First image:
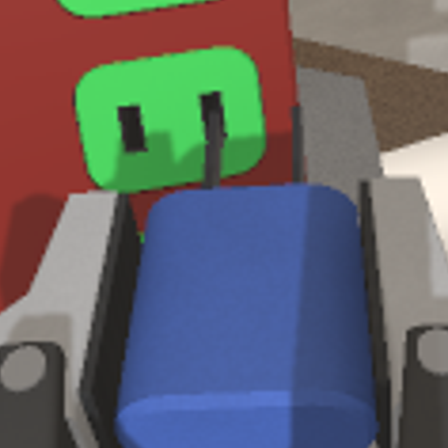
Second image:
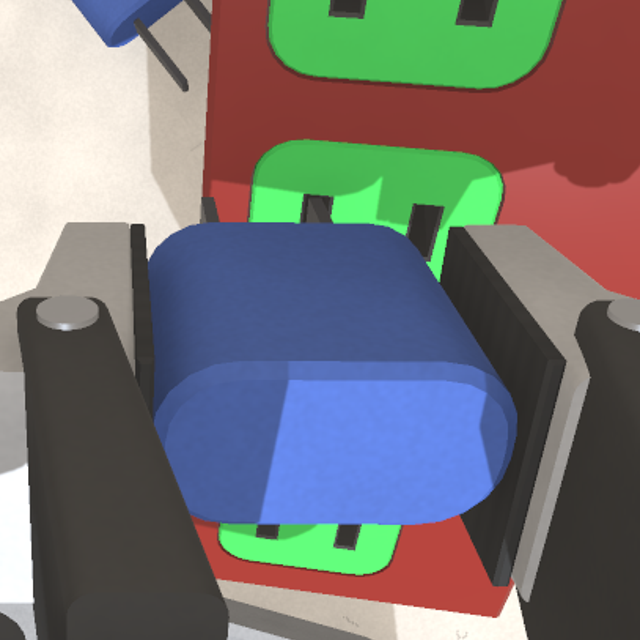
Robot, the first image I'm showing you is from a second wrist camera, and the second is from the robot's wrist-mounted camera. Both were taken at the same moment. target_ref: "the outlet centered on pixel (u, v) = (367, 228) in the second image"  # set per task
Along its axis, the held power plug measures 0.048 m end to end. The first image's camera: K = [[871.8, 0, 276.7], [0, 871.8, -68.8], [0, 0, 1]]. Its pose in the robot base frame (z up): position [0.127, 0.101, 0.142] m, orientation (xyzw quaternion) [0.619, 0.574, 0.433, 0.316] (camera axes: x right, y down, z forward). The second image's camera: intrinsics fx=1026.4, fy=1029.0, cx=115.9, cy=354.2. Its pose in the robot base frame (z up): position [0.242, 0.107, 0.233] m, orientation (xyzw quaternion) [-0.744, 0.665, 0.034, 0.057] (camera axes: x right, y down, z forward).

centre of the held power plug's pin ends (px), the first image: (257, 121)
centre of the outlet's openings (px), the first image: (172, 122)
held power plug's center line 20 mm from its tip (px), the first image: (253, 228)
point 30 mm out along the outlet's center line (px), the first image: (179, 242)
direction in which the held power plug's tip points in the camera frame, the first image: [0.01, -0.55, 0.84]
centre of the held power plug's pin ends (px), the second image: (258, 221)
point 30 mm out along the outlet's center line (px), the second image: (368, 412)
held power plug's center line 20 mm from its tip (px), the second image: (283, 295)
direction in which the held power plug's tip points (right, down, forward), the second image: [0.00, -0.49, 0.87]
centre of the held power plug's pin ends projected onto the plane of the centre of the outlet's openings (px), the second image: (260, 211)
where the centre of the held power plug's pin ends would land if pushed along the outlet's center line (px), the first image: (255, 115)

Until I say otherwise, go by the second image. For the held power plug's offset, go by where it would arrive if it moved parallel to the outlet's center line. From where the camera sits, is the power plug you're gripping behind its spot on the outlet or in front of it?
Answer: In front

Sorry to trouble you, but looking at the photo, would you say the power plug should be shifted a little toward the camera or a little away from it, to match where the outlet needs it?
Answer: away

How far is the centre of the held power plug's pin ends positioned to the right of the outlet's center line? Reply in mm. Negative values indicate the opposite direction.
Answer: -12.9

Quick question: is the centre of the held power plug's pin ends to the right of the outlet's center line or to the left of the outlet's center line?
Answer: left

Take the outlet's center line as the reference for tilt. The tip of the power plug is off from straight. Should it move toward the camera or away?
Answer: toward

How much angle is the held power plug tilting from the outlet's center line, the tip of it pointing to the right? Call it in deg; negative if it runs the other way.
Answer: -11

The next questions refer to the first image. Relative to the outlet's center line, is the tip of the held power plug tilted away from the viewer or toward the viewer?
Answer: toward

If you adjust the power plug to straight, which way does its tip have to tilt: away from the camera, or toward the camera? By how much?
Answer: Away from the camera, 15 degrees

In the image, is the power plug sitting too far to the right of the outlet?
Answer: Yes

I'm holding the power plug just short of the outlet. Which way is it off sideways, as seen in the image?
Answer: Right.
